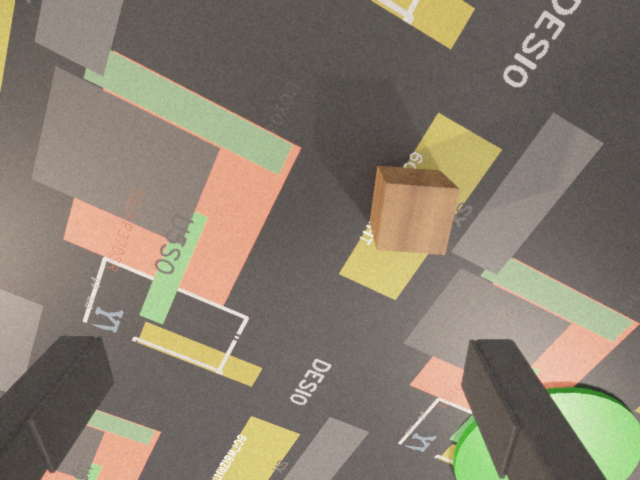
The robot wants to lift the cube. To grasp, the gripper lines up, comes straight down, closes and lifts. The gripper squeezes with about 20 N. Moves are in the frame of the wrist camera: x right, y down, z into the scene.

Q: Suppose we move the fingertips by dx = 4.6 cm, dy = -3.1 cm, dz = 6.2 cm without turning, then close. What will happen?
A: It's held firmly, and lifts cleanly.
